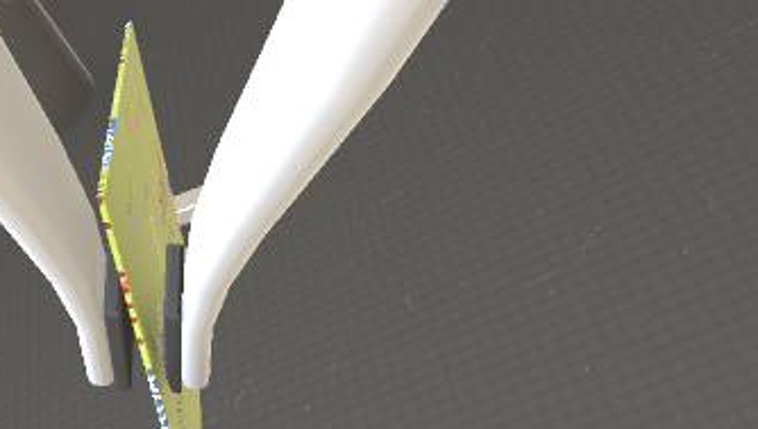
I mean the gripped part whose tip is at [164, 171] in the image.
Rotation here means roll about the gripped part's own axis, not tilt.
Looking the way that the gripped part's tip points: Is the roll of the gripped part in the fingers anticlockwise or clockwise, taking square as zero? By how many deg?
anticlockwise, 14.0 degrees

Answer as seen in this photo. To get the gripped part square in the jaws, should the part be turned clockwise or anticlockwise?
clockwise

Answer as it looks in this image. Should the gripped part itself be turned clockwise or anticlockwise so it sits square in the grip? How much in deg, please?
clockwise, 14.0 degrees
